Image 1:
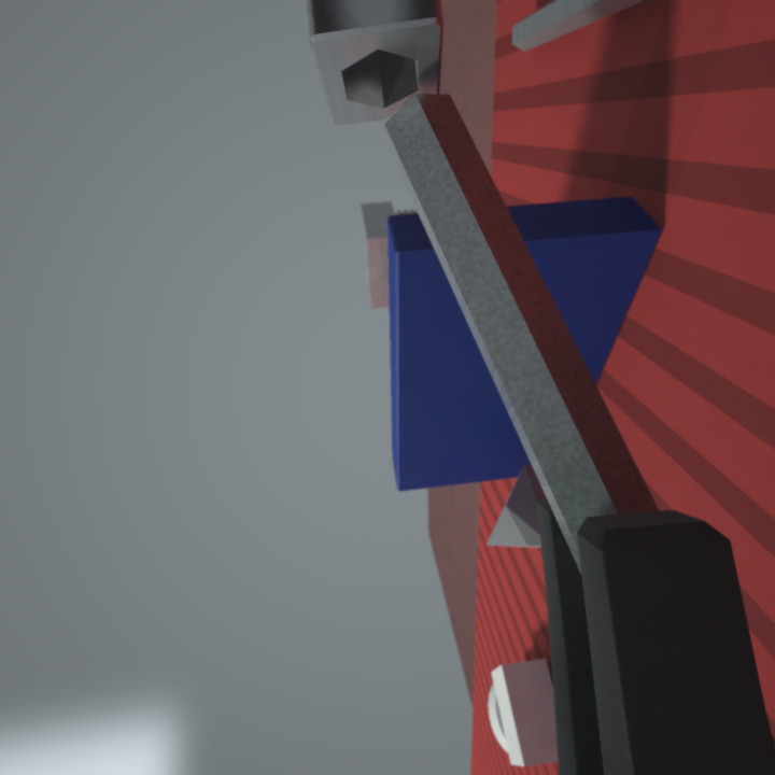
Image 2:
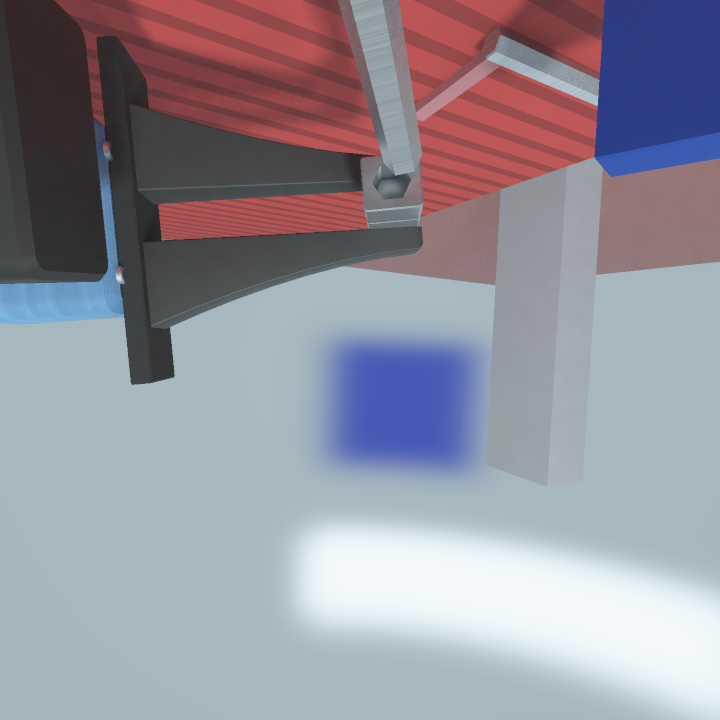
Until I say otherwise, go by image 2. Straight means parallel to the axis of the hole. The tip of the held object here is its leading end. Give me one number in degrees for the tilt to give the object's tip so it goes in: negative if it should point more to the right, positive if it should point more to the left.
+9.4°
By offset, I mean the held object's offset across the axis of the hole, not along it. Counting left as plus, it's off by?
-3 mm
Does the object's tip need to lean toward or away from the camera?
It needs to lean away from the camera.
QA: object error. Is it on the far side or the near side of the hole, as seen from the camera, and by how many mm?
Far side, 4 mm
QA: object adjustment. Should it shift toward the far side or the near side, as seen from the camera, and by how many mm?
Near side, 4 mm
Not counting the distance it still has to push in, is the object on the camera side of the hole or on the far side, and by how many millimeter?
On the far side, 4 mm.
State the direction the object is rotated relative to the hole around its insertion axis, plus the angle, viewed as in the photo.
counterclockwise, 2.9°
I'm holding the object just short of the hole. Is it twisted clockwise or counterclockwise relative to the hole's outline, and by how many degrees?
Counterclockwise, 2.9 degrees.
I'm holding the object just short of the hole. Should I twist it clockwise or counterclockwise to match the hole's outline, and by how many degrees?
Clockwise, 2.9 degrees.
